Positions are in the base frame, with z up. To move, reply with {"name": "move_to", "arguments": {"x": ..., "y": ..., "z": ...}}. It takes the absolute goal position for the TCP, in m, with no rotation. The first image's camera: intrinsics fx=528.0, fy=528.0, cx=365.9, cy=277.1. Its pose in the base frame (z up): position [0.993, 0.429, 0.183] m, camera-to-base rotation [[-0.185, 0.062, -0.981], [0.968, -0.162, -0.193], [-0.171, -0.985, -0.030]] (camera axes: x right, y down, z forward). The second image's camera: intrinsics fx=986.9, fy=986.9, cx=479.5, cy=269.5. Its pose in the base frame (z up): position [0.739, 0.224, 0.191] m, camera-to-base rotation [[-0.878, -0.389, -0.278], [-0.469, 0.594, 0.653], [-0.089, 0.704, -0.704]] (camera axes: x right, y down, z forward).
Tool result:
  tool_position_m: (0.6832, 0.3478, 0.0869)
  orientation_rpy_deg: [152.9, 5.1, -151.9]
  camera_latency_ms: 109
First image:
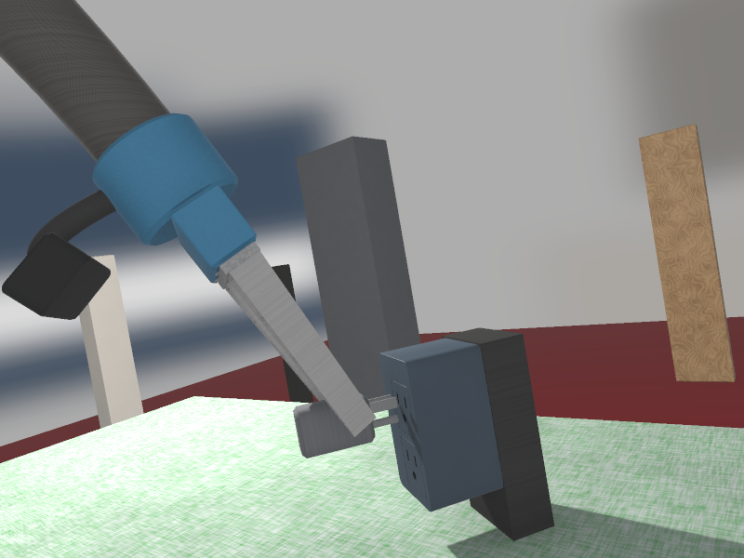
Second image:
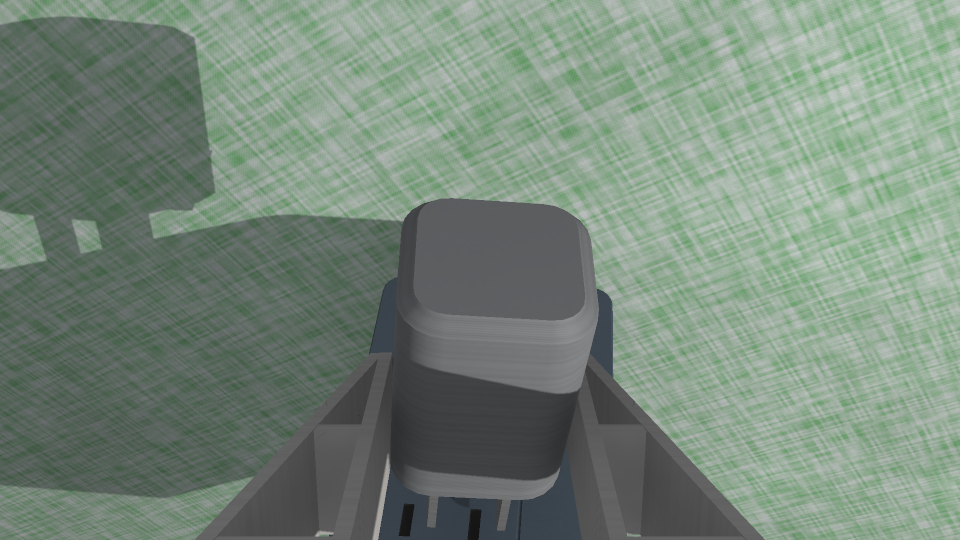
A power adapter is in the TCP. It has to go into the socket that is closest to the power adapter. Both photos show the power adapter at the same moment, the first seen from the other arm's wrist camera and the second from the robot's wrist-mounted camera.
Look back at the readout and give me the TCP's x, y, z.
(0.6832, 0.3478, 0.0869)
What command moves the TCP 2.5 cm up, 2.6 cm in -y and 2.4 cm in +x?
{"name": "move_to", "arguments": {"x": 0.7072, "y": 0.3218, "z": 0.1119}}
